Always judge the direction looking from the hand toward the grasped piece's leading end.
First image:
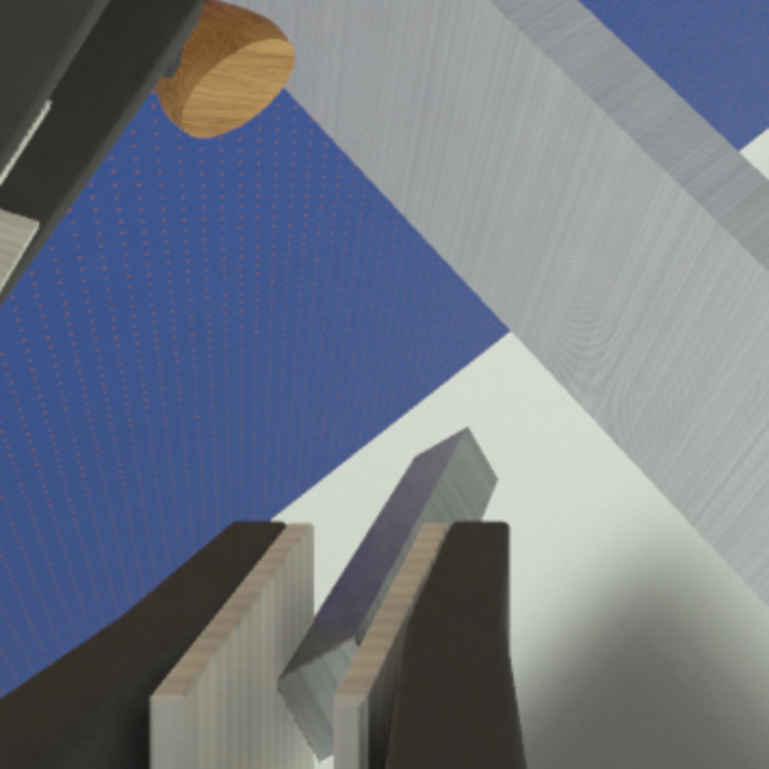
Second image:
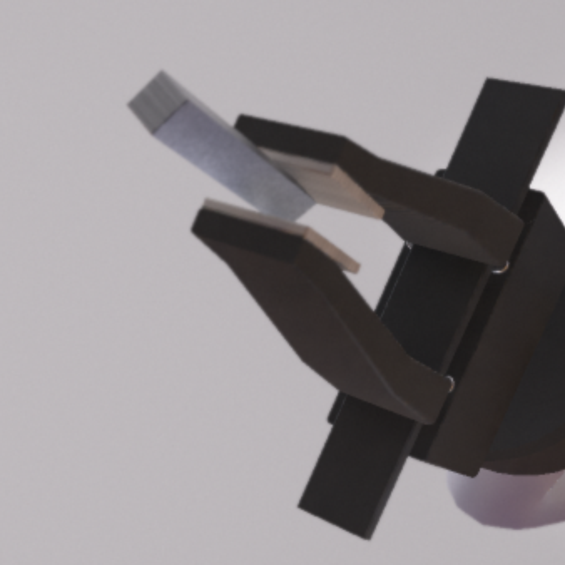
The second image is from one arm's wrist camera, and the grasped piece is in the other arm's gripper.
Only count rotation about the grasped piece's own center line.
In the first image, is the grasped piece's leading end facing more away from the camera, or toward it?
Away
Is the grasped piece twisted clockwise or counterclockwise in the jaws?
Counterclockwise
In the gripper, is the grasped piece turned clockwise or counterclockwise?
Counterclockwise
